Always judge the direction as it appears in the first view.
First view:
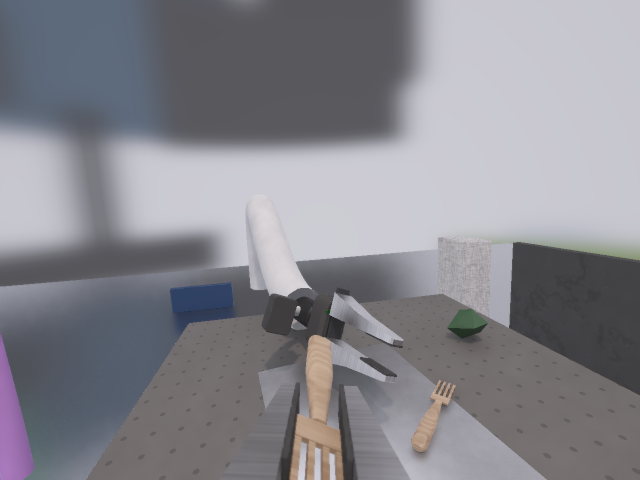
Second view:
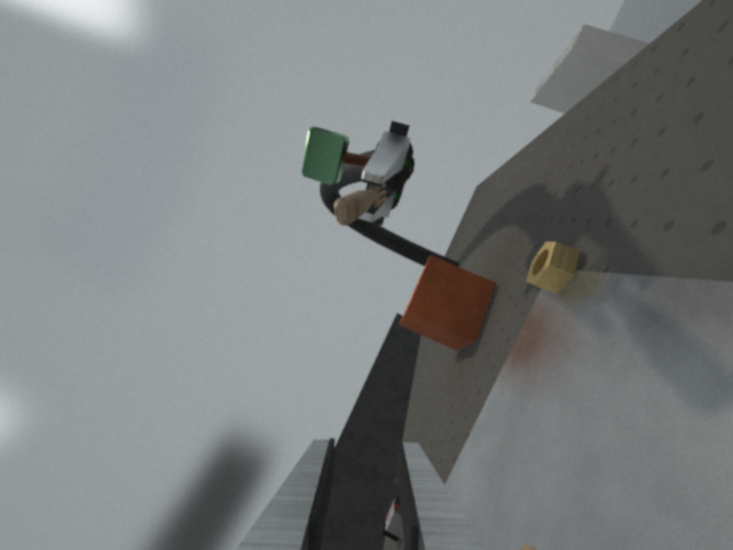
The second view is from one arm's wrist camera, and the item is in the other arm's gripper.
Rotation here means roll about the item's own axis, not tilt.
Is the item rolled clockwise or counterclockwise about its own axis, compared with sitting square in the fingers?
clockwise
